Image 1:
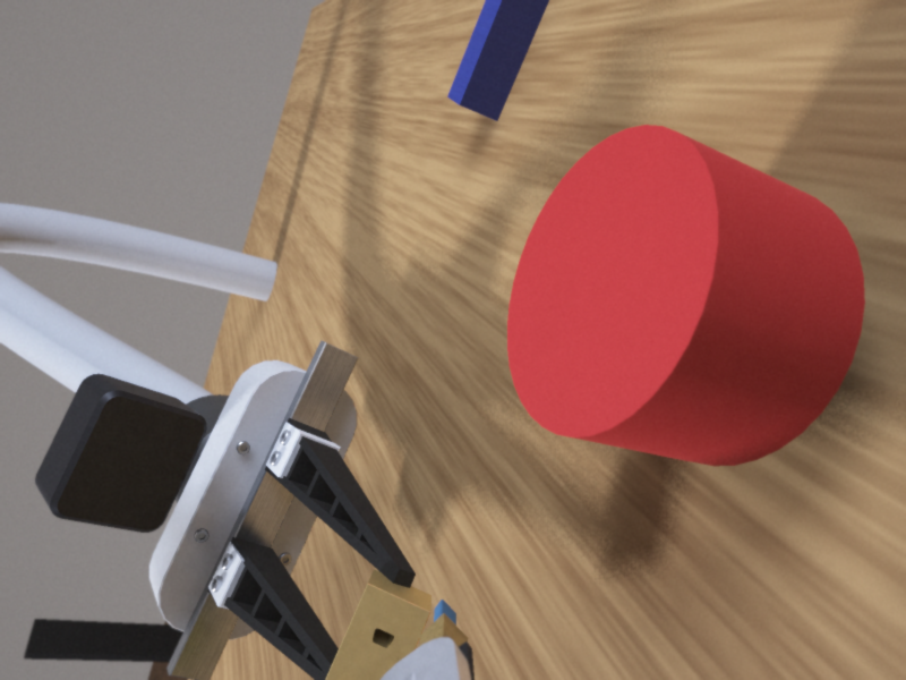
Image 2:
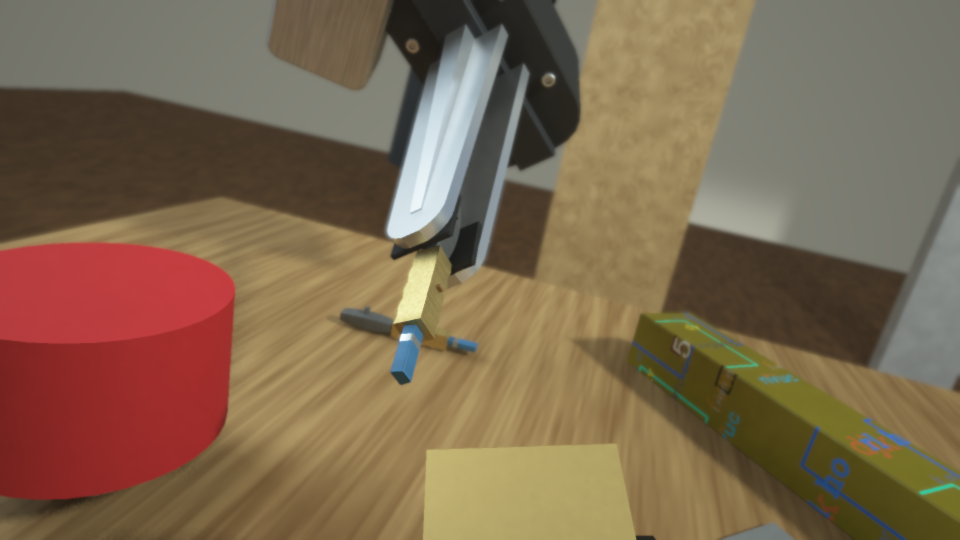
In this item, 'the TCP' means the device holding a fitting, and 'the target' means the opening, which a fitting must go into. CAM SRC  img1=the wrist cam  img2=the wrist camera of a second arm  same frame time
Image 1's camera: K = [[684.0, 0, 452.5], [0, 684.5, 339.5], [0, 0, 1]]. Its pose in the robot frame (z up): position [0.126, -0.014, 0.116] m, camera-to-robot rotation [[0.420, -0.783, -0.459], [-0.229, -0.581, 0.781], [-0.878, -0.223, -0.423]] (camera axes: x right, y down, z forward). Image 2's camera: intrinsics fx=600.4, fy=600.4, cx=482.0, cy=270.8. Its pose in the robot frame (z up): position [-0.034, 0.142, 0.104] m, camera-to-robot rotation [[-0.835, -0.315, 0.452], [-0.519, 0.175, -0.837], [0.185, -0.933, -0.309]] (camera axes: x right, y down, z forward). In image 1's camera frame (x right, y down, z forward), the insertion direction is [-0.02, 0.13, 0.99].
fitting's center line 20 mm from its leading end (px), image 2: x=422, y=300
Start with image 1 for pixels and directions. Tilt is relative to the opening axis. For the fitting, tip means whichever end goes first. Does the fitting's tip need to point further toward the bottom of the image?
Yes
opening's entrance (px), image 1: x=382, y=638
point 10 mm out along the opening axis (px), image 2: x=493, y=415
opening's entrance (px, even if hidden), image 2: x=496, y=474
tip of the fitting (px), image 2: x=401, y=377
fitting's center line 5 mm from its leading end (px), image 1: x=444, y=621
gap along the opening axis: 23 mm
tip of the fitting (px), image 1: x=444, y=610
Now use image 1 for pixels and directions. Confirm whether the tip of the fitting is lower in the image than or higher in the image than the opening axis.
higher
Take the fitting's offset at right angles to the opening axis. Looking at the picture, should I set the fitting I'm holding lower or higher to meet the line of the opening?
lower
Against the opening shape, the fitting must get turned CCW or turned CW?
CCW
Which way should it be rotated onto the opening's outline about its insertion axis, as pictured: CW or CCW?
CCW
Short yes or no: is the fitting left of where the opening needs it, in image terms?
No
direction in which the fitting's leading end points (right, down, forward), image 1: [0.01, -0.02, 1.00]
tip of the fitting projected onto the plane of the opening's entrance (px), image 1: x=443, y=584
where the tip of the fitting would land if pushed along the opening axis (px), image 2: x=390, y=502
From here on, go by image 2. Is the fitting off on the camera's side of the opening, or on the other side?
the other side
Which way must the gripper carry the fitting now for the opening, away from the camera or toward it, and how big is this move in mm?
Toward the camera, 9 mm.
